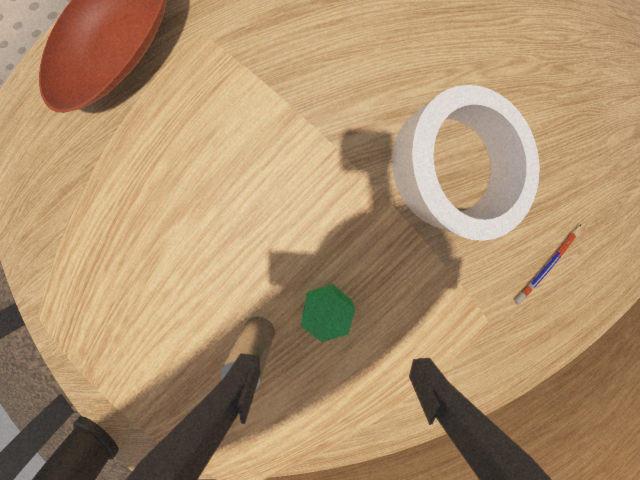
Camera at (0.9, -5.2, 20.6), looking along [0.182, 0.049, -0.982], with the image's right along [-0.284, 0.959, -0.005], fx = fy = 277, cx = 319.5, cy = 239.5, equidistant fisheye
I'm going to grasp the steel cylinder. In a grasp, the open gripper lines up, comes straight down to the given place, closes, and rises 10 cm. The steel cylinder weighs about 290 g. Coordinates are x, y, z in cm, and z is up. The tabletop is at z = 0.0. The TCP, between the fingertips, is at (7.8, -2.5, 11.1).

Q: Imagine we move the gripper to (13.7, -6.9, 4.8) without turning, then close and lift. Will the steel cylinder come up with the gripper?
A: Yes

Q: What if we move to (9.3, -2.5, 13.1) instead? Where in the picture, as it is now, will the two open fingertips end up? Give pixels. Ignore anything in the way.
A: (244, 419) and (407, 422)

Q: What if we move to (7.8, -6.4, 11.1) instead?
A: (176, 335) and (325, 351)

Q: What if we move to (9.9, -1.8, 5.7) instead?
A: (281, 342) and (383, 345)

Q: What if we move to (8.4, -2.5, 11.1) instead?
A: (257, 374) and (405, 377)

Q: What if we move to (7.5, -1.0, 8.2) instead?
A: (300, 336) and (422, 337)

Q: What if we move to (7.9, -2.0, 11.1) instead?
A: (270, 369) and (419, 370)

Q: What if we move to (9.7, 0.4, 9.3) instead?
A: (313, 385) and (432, 382)

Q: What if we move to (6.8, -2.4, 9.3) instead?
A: (273, 326) and (410, 329)
